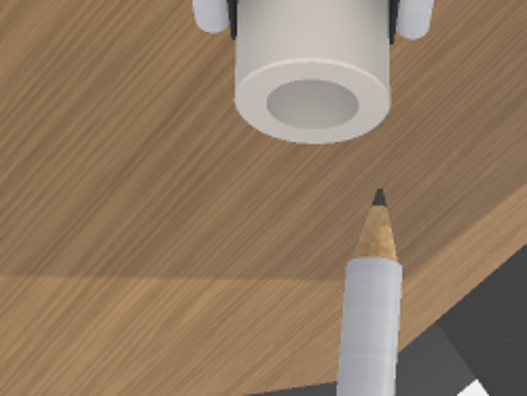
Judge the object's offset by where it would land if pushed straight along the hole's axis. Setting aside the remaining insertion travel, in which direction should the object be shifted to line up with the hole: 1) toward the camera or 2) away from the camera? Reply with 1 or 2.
1

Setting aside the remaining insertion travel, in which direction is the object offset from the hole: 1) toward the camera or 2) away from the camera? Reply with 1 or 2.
2

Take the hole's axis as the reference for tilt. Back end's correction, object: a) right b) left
a

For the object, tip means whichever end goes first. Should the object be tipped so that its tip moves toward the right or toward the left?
Its tip should move toward the left.

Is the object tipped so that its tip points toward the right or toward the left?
Its tip points toward the right.

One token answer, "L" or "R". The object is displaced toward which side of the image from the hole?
R

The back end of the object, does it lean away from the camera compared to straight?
Yes

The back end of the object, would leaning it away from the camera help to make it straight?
No
